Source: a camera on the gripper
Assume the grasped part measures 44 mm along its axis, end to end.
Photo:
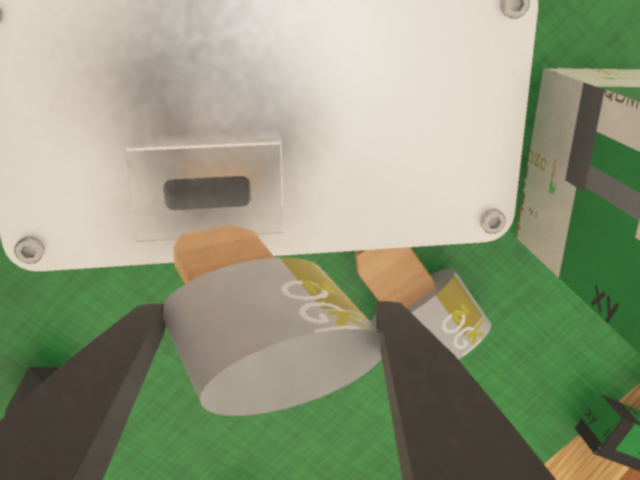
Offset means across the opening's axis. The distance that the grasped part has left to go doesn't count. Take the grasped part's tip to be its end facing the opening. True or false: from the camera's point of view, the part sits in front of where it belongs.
False
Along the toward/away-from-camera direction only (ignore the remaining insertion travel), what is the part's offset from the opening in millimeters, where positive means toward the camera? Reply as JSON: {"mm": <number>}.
{"mm": -4.2}
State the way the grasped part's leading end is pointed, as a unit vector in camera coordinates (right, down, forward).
[-0.43, -0.44, 0.79]
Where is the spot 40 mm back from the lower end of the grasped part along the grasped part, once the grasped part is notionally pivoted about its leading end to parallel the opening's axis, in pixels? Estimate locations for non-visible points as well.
[205, 345]
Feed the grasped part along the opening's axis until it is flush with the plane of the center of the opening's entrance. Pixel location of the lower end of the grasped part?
[207, 211]
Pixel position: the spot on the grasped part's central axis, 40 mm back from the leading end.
[287, 354]
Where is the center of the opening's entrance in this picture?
[207, 193]
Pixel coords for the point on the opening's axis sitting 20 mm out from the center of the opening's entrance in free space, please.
[207, 228]
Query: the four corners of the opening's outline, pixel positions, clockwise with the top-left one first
[162, 179], [250, 175], [251, 206], [165, 210]
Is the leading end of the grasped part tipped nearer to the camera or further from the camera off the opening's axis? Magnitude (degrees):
nearer, 4°
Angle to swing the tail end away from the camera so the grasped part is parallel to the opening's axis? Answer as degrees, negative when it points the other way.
-4
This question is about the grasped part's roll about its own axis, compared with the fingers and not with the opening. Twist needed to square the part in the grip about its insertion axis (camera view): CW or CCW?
CCW
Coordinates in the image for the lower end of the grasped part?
[207, 236]
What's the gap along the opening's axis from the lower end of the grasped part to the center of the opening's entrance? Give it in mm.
13.9 mm
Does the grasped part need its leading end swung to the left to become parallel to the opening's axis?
no
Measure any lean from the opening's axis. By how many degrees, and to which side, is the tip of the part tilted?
18° to the left
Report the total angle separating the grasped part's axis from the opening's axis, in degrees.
18°
